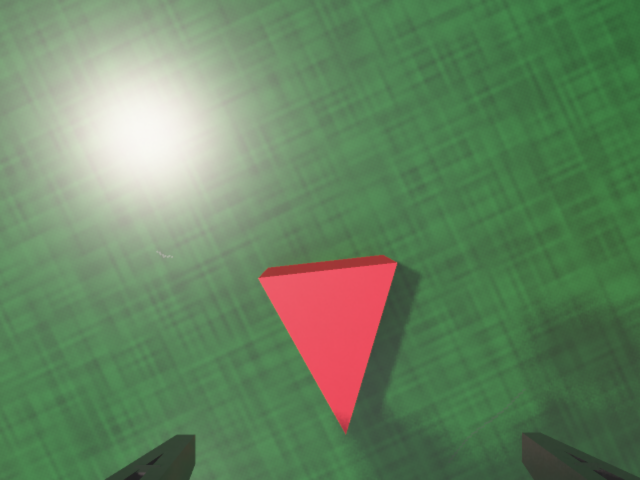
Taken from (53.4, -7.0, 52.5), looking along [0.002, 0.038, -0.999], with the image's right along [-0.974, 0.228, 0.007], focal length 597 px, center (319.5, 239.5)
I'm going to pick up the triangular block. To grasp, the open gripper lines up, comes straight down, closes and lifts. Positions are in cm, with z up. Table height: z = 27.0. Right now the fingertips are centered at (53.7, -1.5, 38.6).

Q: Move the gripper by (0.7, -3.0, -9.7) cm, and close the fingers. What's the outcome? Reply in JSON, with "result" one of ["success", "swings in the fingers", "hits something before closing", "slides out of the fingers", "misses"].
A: {"result": "success"}
